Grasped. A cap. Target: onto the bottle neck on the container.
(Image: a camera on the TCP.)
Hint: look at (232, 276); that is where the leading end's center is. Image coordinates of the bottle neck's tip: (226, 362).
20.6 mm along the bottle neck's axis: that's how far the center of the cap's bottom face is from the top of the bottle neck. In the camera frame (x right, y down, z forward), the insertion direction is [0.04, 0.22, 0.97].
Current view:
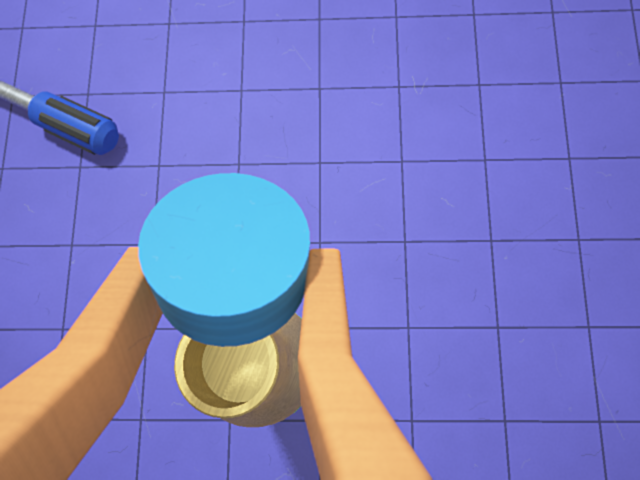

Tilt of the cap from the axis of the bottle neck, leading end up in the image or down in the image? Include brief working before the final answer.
Leading end at (232, 276)
10 mm back along its center line: (227, 247)
If it were straight, that would be at (219, 266)
The difference has a component of 20.2 px up in the image
At about 5.91 px/mm, that's 20.2 / 5.91 = 3.4 mm
Its back end leans asin(3.4 / 10) = 20° that way, so its leading end points down in the image
Answer: down
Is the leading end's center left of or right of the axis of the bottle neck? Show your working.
Leading end at (232, 276), bottle neck at (226, 362)
Gap along the axis ≈ 20.6 mm
Pushed straight on, it lands at (251, 290)
Its miss has a component of 23.3 px right
Scale that way ≈ 4.52 px/mm
Offset = 23.3 / 4.52 = 5.2 mm
Answer: right
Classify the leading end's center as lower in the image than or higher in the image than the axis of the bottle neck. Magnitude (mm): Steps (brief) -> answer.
Leading end at (232, 276), bottle neck at (226, 362)
Gap along the axis ≈ 20.6 mm
Pushed straight on, it lands at (251, 290)
Its miss has a component of 72.5 px up in the image
Scale that way ≈ 4.61 px/mm
Offset = 72.5 / 4.61 = 15.7 mm
Answer: higher, 15.7 mm
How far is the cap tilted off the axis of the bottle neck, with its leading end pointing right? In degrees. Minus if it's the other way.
-5
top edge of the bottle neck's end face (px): (228, 311)
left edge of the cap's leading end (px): (156, 273)
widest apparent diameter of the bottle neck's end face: 106 px
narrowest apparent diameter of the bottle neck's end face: 100 px
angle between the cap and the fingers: 68 degrees
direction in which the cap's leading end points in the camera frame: [-0.05, 0.54, 0.84]
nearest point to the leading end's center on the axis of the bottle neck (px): (200, 363)
